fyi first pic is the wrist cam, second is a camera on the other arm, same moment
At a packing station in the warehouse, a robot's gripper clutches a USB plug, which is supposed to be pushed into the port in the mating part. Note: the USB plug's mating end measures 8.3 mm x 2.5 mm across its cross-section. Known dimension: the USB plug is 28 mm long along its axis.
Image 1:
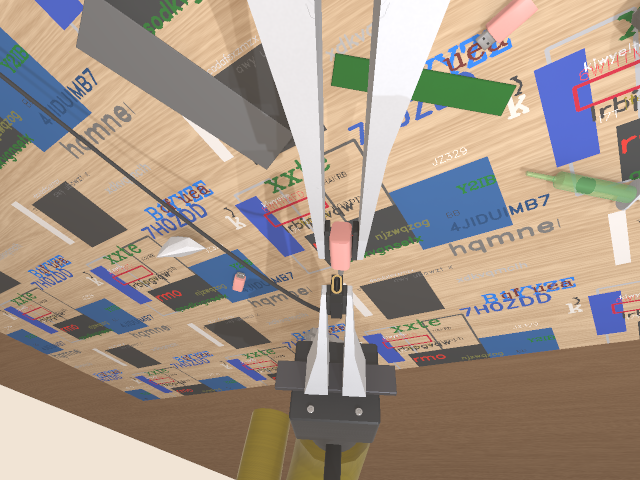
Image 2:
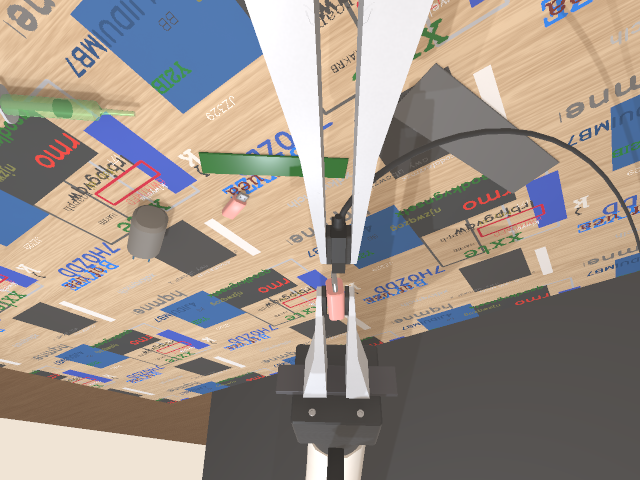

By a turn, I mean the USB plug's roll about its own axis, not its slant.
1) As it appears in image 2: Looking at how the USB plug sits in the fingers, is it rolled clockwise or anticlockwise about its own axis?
Anticlockwise
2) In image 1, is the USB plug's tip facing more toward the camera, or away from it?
Away
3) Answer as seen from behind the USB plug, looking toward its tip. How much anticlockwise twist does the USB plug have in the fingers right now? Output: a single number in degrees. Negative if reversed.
-7.0
